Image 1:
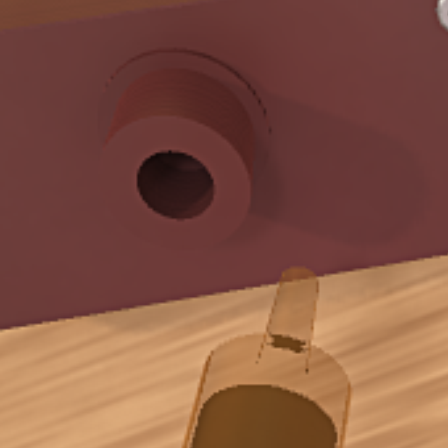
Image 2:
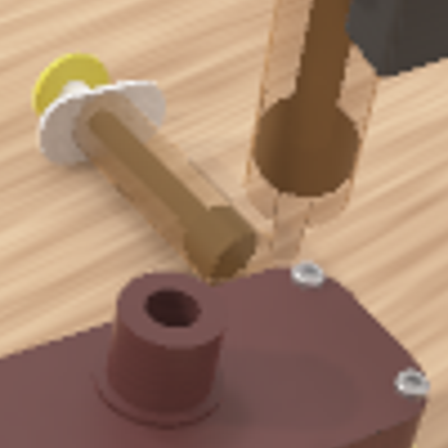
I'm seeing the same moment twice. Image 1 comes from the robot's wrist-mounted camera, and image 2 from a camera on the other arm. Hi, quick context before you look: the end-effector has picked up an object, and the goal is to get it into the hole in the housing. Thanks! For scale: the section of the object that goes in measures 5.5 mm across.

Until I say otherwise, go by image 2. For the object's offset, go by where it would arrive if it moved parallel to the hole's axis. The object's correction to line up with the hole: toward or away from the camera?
Toward

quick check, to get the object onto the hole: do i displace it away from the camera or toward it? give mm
toward the camera, 3.2 mm

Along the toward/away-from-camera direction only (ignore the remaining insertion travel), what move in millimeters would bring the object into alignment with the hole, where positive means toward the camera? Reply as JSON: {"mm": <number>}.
{"mm": 3.2}

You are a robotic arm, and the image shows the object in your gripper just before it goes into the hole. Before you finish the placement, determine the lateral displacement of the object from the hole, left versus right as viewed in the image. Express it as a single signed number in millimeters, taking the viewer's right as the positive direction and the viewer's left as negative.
+15.3 mm

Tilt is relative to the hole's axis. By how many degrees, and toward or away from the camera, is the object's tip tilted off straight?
14 degrees, away from the camera.

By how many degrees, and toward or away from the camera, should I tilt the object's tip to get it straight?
14 degrees, toward the camera.
